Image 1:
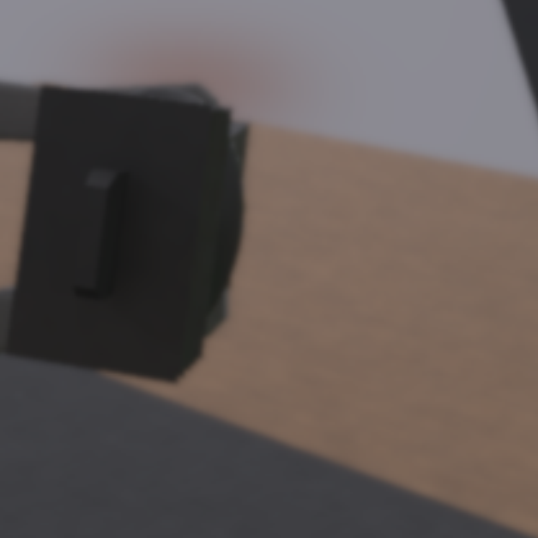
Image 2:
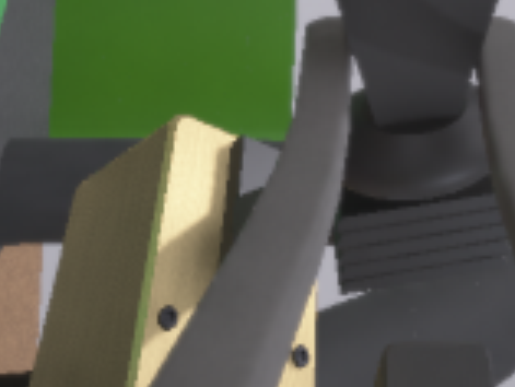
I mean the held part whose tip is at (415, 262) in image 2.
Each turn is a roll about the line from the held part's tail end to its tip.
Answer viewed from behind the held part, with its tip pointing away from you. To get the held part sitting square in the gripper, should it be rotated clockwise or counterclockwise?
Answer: clockwise

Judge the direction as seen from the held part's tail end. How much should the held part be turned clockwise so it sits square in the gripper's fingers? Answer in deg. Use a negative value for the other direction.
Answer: 9.8

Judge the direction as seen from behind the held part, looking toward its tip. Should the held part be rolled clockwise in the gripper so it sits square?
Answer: yes
